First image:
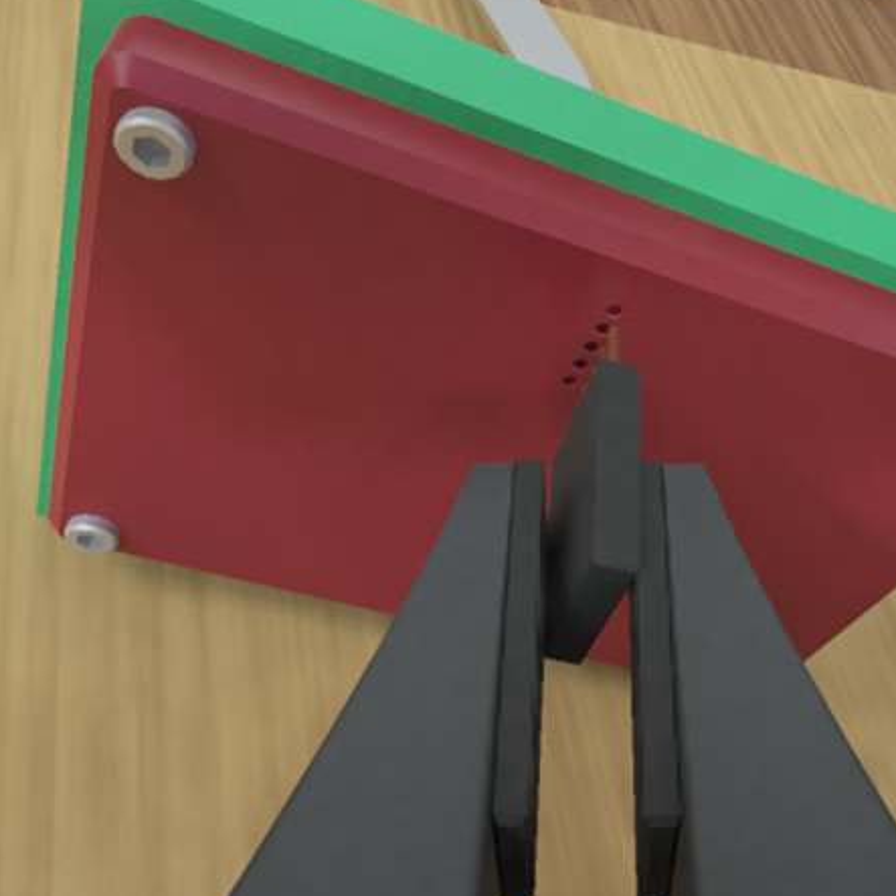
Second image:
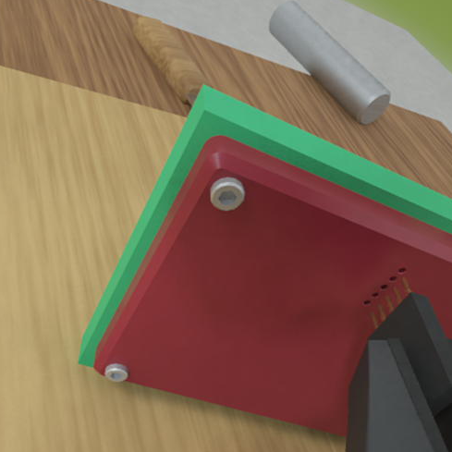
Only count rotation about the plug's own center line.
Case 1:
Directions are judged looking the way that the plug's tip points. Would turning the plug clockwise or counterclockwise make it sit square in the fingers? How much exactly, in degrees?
counterclockwise, 18°
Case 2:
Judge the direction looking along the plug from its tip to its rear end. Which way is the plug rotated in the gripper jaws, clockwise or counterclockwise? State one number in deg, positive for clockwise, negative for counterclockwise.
-18
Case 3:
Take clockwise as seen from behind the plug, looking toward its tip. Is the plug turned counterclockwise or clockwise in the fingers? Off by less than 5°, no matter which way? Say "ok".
clockwise
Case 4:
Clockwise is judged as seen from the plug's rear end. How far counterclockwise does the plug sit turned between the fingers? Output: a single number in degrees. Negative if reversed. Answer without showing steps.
-18
